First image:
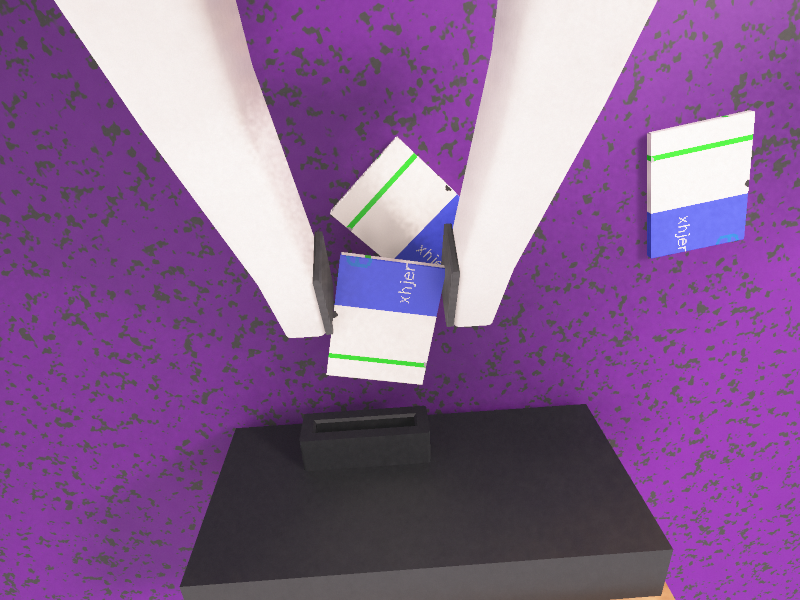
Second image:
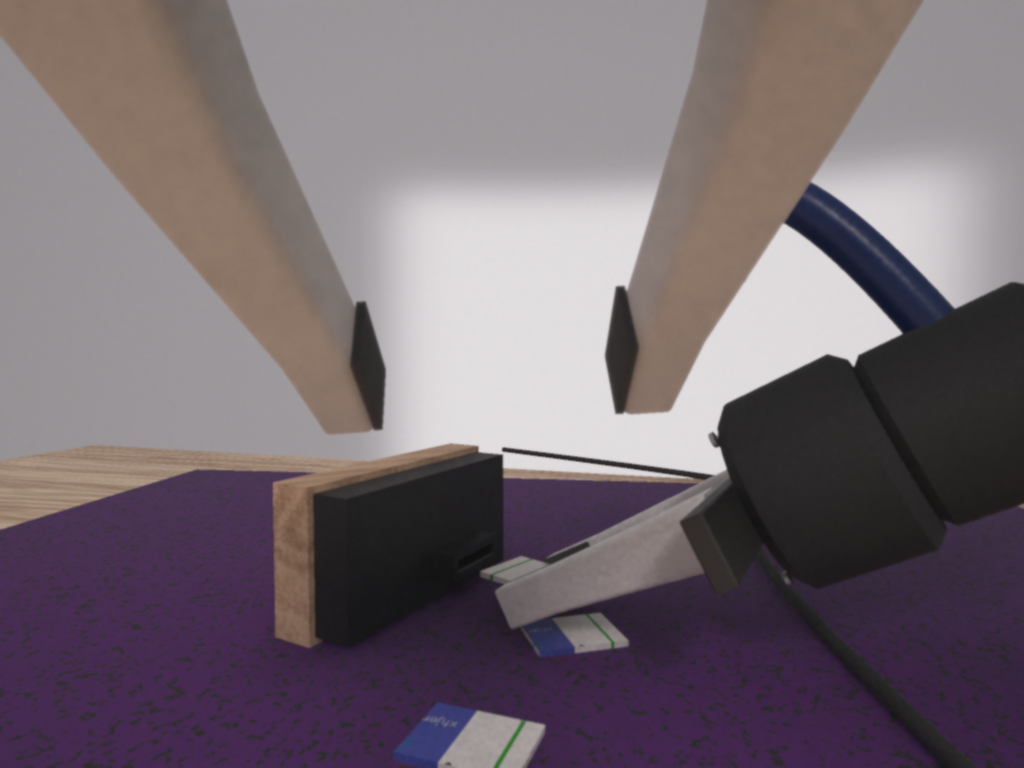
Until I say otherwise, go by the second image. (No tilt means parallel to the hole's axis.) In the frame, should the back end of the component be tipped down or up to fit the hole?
up
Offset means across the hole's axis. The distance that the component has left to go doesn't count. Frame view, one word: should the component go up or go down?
up
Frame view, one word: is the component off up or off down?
down
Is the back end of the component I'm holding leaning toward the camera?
Yes.
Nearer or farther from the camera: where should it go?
farther
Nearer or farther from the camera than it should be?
nearer
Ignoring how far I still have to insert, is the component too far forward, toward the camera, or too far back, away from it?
It's too far forward.
